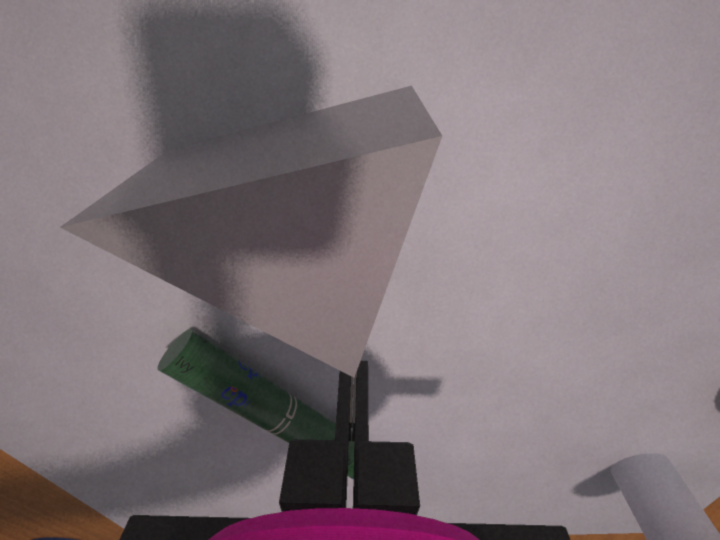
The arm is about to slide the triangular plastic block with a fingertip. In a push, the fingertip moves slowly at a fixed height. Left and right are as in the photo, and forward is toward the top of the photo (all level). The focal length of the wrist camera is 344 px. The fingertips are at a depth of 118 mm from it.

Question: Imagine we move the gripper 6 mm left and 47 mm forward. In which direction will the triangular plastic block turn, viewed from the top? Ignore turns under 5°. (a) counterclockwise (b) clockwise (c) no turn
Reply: a

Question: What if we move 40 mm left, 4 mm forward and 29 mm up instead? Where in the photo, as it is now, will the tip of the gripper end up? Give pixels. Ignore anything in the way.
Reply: (204, 448)

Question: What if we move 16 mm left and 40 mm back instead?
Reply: (316, 428)

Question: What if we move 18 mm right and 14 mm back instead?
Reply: (403, 393)

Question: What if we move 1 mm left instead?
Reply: (351, 369)
